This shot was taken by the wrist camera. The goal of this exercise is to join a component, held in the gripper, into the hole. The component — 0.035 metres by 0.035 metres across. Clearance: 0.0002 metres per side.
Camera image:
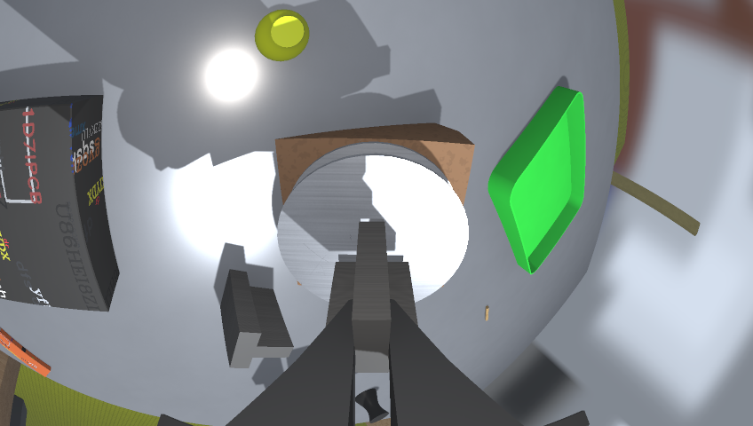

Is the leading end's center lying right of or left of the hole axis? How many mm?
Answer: 0 mm
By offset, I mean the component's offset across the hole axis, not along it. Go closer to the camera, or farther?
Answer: Farther.
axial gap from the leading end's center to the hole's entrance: 15 mm
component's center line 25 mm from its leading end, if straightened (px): (372, 293)
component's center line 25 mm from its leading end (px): (371, 293)
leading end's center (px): (372, 253)
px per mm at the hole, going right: 1.9
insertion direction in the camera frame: [-0.02, -0.51, 0.86]
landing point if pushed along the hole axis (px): (371, 234)
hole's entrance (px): (371, 247)
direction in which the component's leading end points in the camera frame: [-0.01, -0.51, 0.86]
